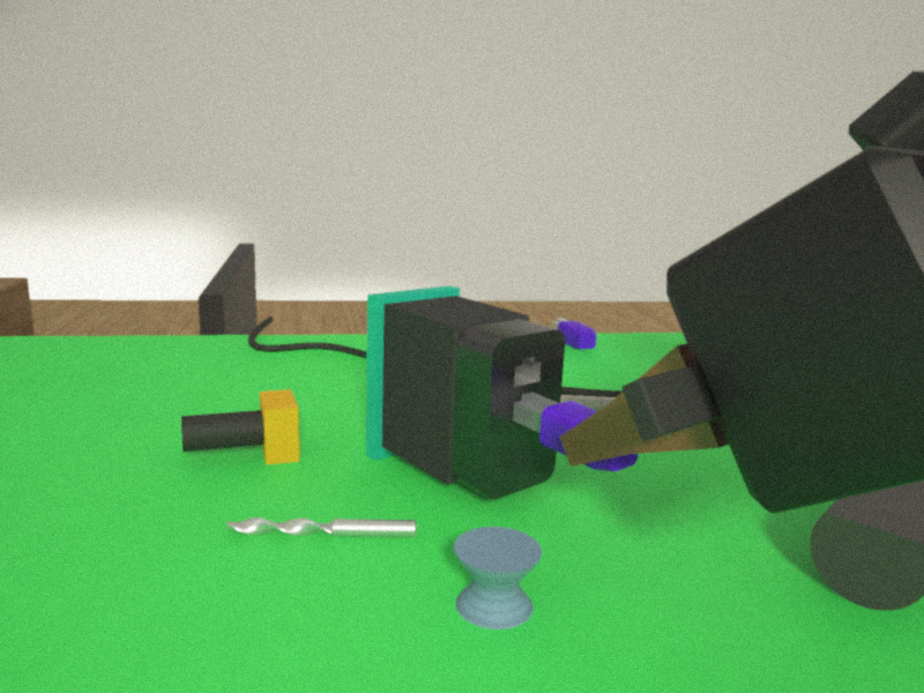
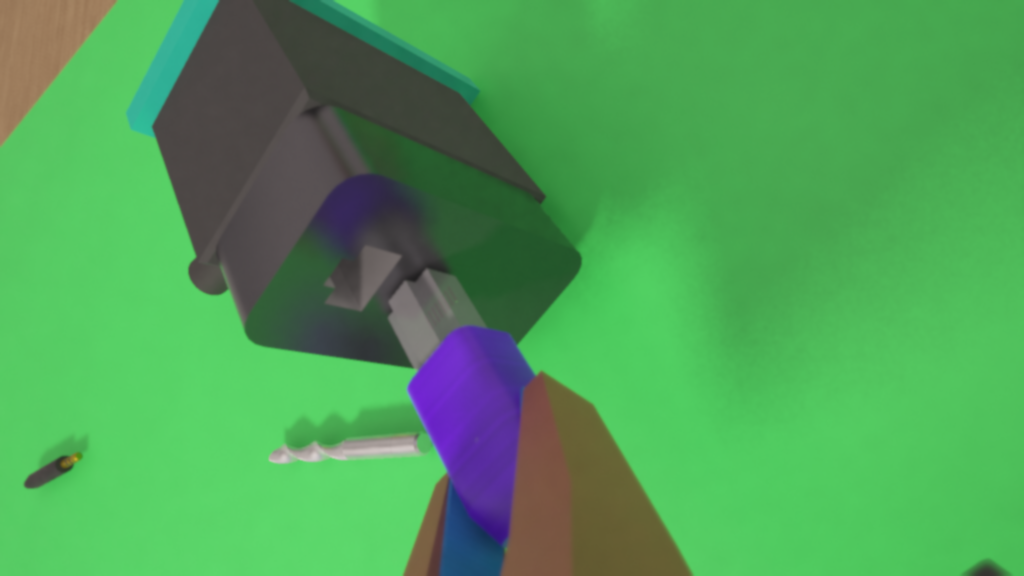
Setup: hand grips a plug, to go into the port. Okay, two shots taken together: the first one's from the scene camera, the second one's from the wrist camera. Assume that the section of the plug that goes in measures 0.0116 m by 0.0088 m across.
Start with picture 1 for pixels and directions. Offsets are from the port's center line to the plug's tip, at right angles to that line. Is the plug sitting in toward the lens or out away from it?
out
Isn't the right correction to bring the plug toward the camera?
Yes
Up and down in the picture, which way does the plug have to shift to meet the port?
Up
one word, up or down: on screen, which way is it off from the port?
down
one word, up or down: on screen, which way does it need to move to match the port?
up
